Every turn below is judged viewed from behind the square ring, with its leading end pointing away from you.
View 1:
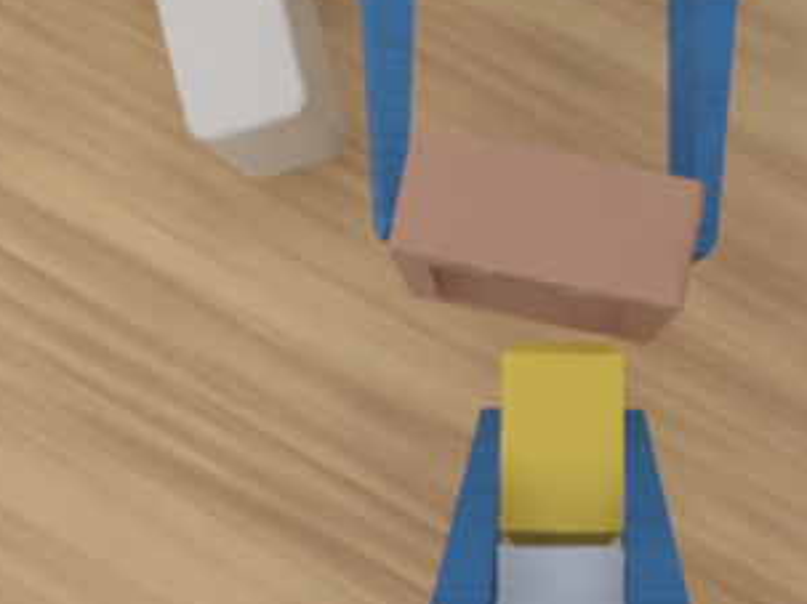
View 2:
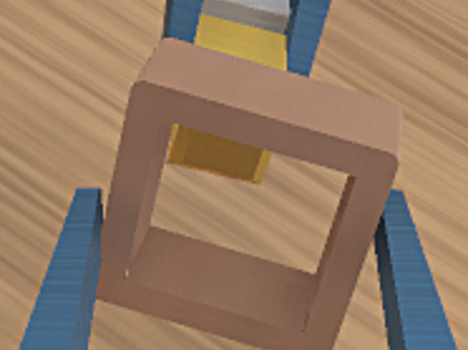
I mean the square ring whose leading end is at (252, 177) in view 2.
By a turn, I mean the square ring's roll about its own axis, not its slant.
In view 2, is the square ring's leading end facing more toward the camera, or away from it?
away
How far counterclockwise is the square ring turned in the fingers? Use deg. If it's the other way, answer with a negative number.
-13
